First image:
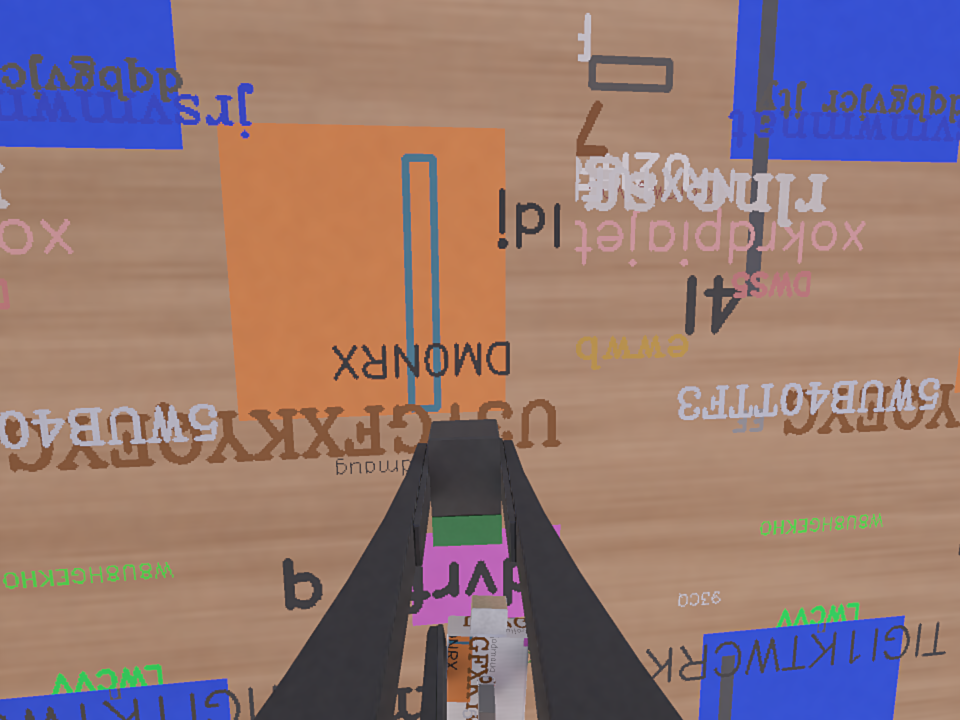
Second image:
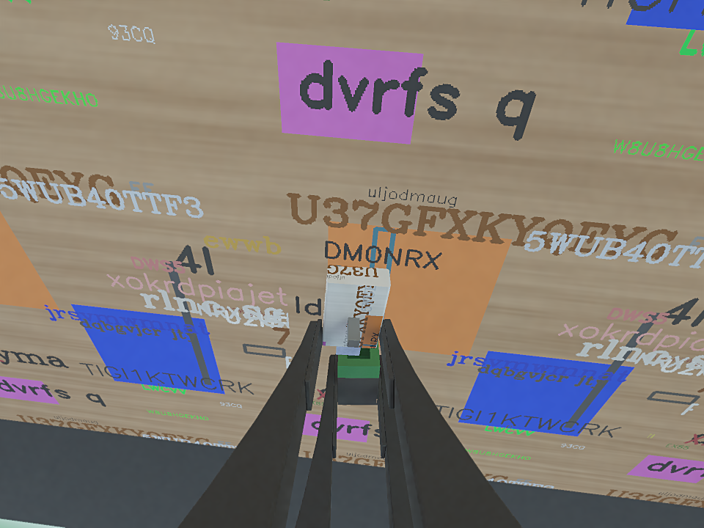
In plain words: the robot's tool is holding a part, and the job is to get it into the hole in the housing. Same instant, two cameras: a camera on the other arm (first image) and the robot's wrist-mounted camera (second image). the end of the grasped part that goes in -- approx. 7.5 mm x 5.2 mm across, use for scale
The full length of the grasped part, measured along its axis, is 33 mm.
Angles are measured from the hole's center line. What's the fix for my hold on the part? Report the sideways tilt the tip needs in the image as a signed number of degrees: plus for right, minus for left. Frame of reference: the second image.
5°
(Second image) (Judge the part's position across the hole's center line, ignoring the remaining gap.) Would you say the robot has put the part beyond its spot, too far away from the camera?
No
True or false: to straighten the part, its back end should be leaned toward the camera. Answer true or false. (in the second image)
false
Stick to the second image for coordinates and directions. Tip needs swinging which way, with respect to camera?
Toward the camera.
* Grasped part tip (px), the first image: (489,602)
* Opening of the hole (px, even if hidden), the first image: (467,531)
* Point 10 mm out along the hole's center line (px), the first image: (469,572)
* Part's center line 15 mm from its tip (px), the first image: (485,666)
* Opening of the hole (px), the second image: (358,352)
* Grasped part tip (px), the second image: (347,348)
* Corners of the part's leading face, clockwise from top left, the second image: (336,341), (358,342), (359,356), (335,354)
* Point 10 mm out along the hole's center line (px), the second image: (359,333)
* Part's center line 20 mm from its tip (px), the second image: (353,307)
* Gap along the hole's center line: 0.0120 m
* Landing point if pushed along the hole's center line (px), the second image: (346,371)
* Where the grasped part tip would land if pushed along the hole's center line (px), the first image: (487,550)
